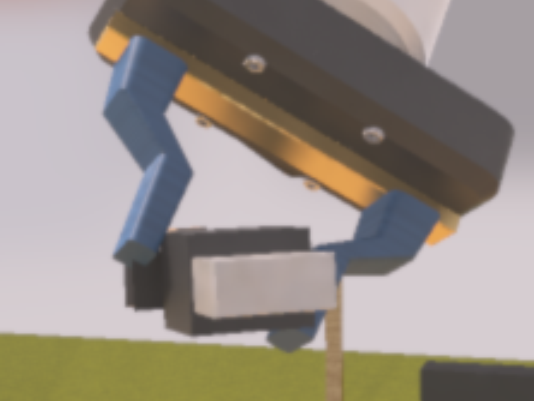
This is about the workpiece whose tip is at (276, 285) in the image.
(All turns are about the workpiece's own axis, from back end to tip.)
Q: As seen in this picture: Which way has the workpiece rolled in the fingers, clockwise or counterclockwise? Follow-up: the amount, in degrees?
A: counterclockwise, 32°
